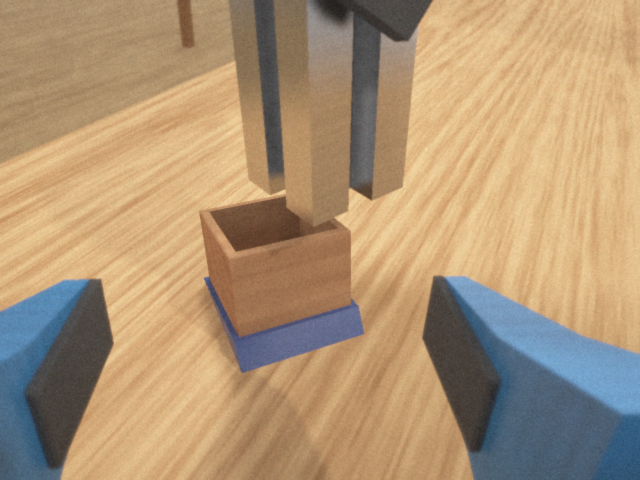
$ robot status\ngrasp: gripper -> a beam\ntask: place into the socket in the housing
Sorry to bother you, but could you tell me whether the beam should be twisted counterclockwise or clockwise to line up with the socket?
Clockwise

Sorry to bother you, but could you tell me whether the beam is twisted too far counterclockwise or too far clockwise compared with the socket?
Counterclockwise

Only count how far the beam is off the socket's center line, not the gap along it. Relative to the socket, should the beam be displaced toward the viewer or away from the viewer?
Away from the viewer

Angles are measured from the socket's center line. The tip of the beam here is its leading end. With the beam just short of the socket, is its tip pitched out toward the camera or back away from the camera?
Back away from the camera

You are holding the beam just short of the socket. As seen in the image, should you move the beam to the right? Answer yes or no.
No

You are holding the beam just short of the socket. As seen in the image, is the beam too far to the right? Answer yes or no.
Yes

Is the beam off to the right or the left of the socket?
It's off to the right.
